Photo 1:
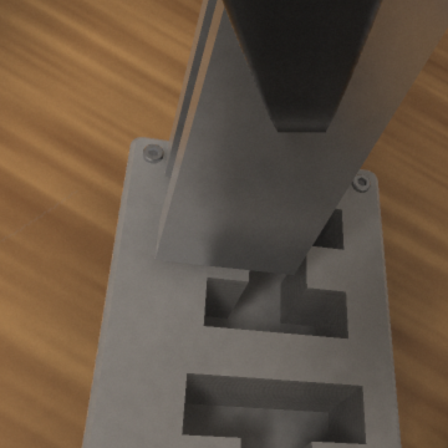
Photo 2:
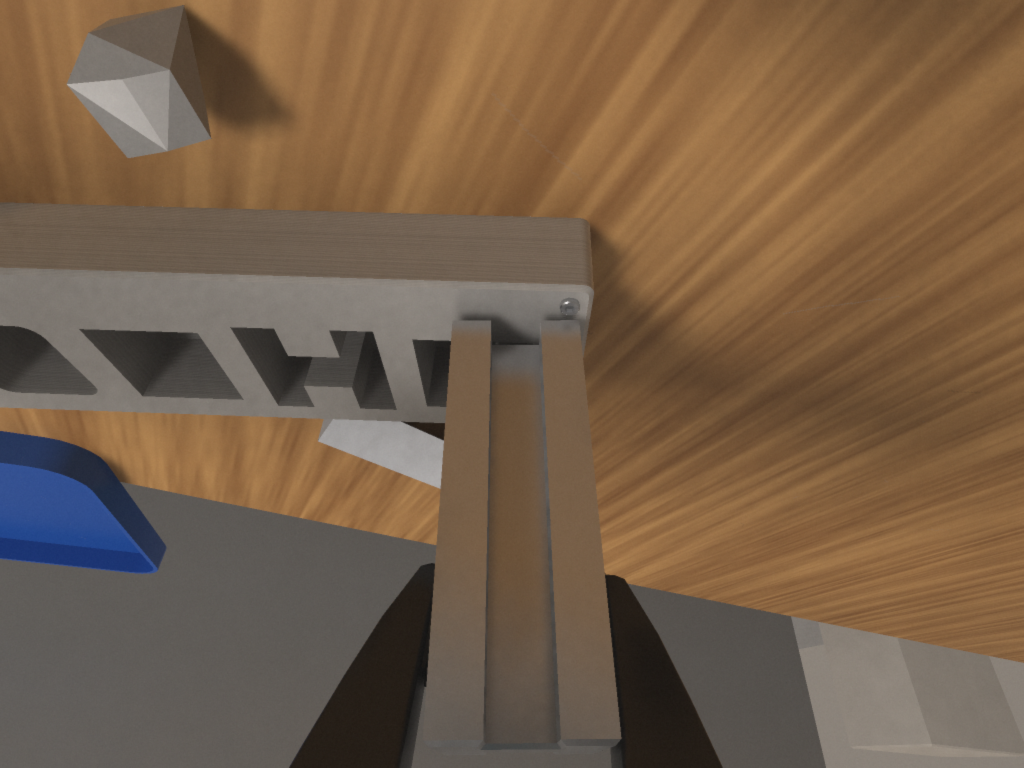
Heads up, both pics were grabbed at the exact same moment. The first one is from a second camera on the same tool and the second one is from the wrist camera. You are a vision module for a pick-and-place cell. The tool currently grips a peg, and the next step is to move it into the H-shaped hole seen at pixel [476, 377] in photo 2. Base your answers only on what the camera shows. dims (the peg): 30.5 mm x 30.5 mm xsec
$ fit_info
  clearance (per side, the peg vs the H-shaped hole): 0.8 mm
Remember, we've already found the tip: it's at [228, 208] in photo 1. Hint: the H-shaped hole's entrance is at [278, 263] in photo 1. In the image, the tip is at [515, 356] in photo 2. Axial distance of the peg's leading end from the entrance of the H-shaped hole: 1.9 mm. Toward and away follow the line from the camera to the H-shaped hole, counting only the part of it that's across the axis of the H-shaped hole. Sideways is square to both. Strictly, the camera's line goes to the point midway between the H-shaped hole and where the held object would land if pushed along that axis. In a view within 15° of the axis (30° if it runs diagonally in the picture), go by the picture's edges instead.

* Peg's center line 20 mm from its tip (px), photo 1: [247, 160]
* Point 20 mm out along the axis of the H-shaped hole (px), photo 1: [303, 223]
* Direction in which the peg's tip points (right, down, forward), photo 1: [-0.28, 0.60, 0.75]
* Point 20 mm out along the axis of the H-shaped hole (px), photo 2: [470, 438]
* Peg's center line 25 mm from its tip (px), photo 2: [516, 439]
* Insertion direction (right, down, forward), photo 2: [0.04, -0.82, 0.58]
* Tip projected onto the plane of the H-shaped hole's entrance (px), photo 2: [515, 351]
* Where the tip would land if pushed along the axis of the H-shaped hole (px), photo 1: [226, 212]

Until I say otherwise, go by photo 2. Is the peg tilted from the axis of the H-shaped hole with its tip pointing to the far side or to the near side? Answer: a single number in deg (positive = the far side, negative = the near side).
0

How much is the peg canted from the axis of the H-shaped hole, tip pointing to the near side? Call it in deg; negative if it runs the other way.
0

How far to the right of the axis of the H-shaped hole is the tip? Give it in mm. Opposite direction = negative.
10.3

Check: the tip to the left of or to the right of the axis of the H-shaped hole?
Right

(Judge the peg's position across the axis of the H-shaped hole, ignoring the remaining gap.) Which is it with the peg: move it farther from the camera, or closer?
Move it farther from the camera, 13.3 mm.

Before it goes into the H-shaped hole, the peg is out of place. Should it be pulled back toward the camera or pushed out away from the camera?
Pushed out

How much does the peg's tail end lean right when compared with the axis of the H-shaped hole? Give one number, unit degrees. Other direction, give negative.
3

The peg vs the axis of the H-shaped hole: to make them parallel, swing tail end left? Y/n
Yes
